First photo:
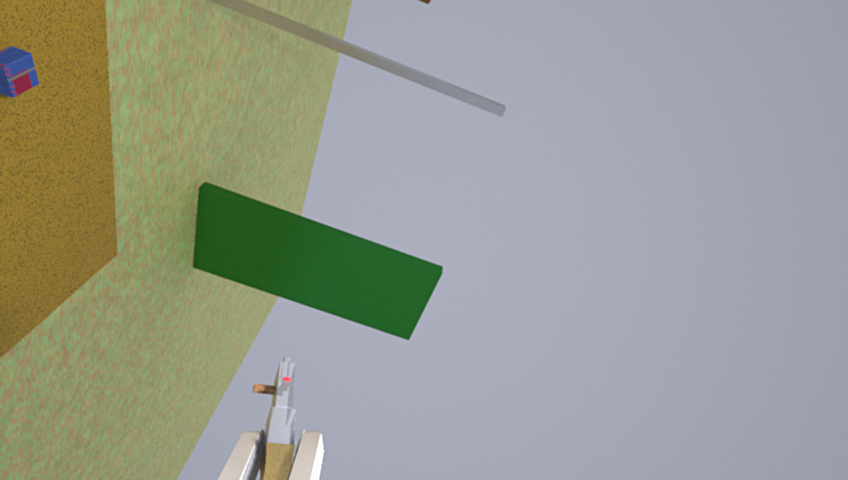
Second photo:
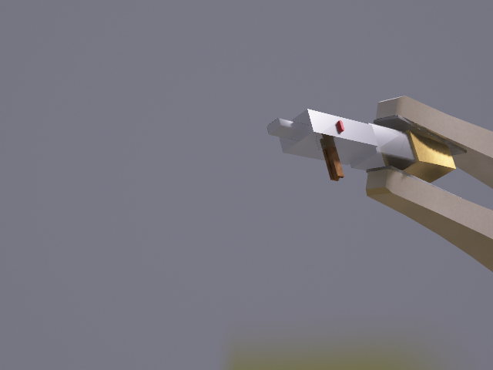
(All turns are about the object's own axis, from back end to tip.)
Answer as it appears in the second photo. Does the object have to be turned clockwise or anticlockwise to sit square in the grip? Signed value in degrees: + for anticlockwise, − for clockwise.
-21
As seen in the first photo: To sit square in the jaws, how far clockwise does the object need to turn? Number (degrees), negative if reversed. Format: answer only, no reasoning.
-21
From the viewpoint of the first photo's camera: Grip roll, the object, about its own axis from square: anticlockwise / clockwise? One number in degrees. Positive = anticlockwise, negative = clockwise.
-21
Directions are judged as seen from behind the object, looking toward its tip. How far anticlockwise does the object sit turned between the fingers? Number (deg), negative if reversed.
-21
